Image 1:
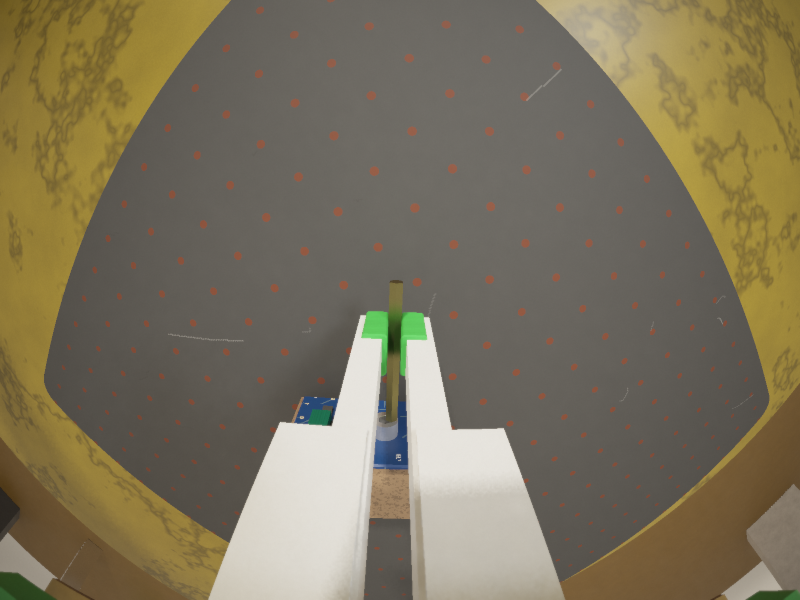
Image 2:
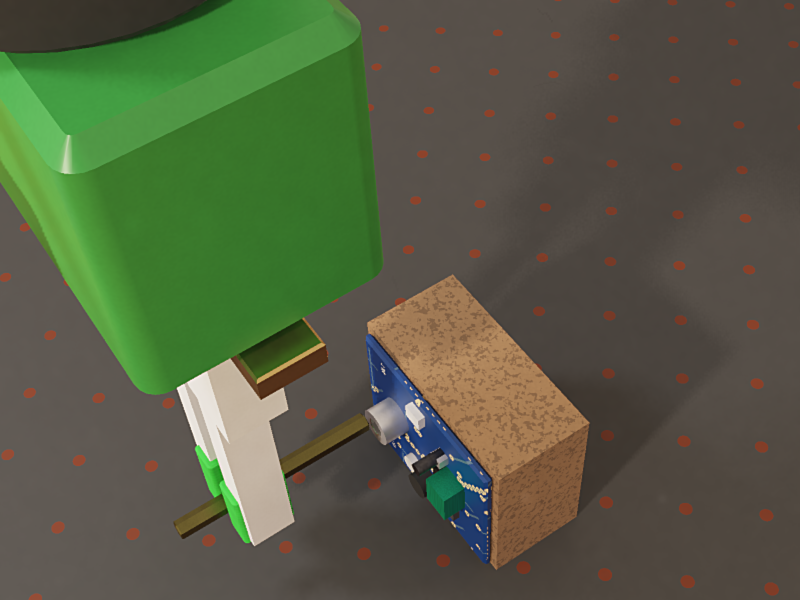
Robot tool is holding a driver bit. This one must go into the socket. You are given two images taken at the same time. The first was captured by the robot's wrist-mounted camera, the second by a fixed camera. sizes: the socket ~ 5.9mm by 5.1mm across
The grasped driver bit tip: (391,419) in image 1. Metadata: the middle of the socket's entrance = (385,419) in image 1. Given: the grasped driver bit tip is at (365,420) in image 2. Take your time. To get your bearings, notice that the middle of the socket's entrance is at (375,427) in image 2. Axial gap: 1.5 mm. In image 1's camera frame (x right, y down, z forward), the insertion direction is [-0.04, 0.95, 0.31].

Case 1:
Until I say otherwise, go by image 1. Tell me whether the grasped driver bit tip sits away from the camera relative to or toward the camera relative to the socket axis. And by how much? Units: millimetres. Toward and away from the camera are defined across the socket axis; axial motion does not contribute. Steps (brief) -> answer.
Image 1: tip at (391,419), socket at (385,419)
Image 2: tip at (365,420), socket at (375,427)
Let g be the gap along the axis, d the offset away from image 1's camera, and s the offset to the right in image 1
s ≈ 2.6 mm
In image 1 it looks 0.2 mm out along the axis: 0.8 g + 0.6 d - 0.01 s = 0.2
In image 2 it looks 1.4 mm out along the axis: 0.97 g + 0.21 d + 0.12 s = 1.4
Solving: g = 1.5 mm, d = -1.6 mm
So: 1.6 mm toward

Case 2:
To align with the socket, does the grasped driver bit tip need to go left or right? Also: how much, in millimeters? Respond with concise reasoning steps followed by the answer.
Tip at (391,419), socket at (385,419)
Gap along the axis ≈ 1.5 mm
Pushed straight in, it lands at (391,421)
Its miss has a component of 6.3 px right
Scale that way ≈ 2.41 px/mm
Offset = 6.3 / 2.41 = 2.6 mm
So: 2.6 mm left
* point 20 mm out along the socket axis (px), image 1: (385,378)
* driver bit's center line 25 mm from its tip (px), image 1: (393,366)
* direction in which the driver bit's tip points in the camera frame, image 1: [-0.04, 0.95, 0.32]
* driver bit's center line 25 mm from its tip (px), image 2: (287,466)
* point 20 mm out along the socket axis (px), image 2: (314,464)
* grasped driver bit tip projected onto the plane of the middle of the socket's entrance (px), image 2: (370,418)

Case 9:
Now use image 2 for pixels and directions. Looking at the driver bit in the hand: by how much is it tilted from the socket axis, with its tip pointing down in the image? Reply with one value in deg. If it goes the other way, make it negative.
0
